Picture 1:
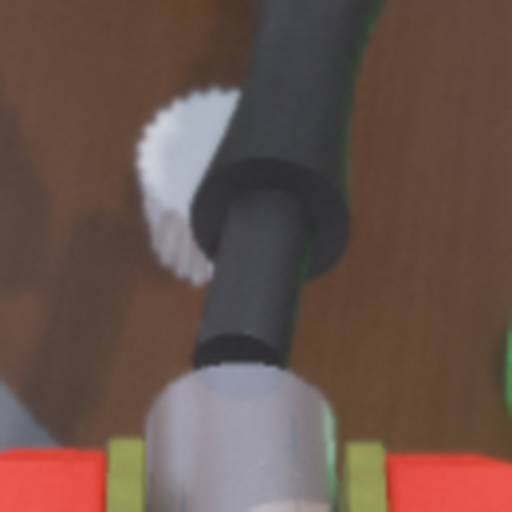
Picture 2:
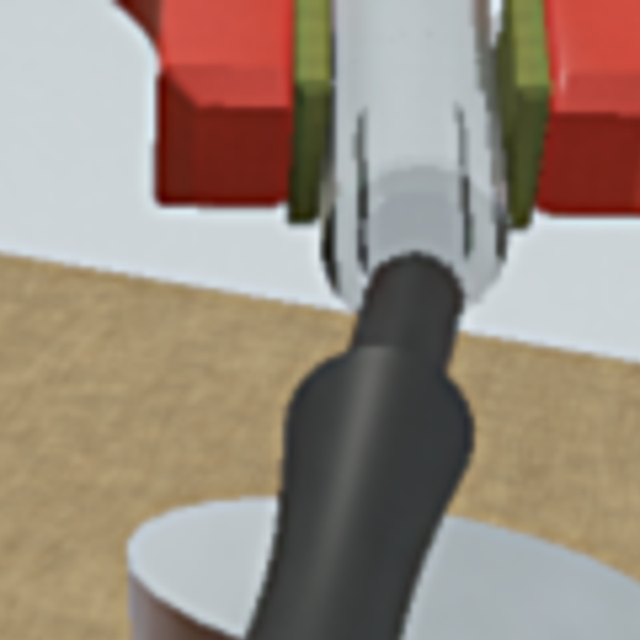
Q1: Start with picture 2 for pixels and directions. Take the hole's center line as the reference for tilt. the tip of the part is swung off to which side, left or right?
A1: right
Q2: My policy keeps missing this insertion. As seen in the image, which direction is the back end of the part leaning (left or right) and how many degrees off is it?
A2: Left, 9 degrees
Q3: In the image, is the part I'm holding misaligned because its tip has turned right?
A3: Yes
